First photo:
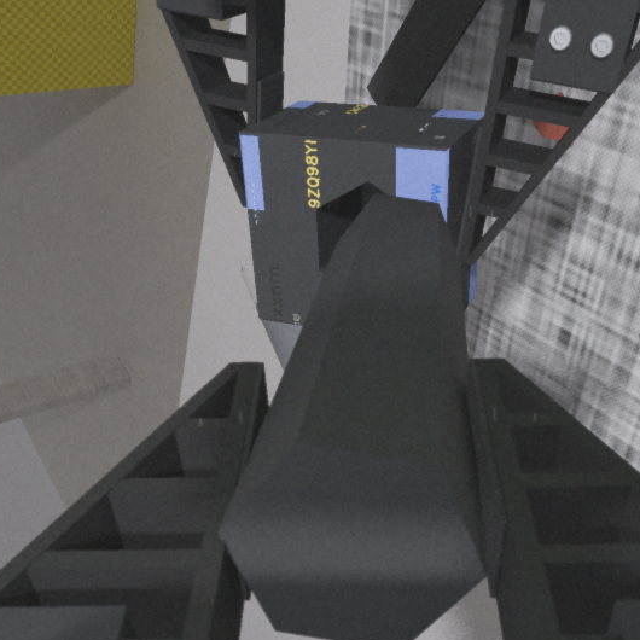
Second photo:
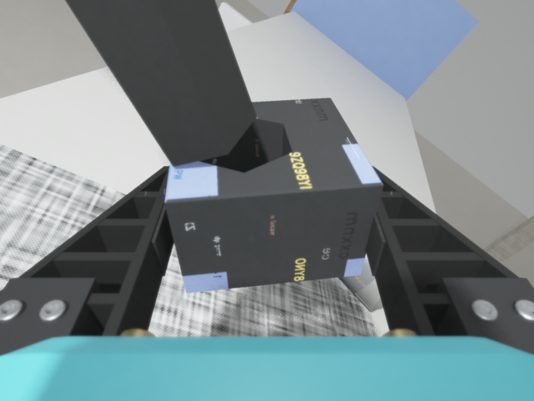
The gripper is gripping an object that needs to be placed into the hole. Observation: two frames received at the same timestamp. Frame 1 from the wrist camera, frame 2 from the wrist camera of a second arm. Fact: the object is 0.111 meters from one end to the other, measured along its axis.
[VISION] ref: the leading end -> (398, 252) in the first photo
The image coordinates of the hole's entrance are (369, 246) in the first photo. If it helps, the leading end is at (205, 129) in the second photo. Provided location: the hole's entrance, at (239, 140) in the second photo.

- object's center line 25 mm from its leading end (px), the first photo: (392, 287)
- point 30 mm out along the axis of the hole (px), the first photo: (317, 299)
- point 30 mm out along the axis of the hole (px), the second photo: (233, 20)
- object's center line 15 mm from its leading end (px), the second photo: (179, 77)
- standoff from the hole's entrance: 5 mm
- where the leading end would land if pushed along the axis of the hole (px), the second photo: (207, 145)
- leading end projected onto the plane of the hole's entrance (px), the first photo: (405, 244)
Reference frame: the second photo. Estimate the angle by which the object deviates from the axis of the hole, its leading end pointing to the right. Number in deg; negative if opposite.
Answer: +17
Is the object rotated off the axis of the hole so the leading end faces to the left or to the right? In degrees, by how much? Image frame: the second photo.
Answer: 17° right
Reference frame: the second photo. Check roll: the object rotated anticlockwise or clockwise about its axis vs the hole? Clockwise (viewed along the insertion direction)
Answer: anticlockwise
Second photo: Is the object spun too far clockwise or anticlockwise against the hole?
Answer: anticlockwise
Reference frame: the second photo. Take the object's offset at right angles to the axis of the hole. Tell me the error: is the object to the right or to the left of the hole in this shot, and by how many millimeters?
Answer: To the left, 9 millimeters
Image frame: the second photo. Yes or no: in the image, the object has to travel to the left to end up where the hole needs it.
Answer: No
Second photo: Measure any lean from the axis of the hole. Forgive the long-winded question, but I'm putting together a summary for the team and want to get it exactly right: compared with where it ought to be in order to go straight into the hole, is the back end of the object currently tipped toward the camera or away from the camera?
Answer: Toward
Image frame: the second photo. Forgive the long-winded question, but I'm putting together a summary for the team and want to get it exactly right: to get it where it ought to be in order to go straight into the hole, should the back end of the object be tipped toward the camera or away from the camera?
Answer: Away
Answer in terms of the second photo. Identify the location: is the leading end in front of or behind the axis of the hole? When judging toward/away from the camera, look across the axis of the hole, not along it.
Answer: in front
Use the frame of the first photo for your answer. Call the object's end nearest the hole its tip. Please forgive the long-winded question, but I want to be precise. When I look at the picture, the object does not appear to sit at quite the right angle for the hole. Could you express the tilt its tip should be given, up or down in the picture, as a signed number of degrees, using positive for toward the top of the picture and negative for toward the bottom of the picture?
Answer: +6°
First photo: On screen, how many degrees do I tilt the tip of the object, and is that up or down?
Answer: 6°, up
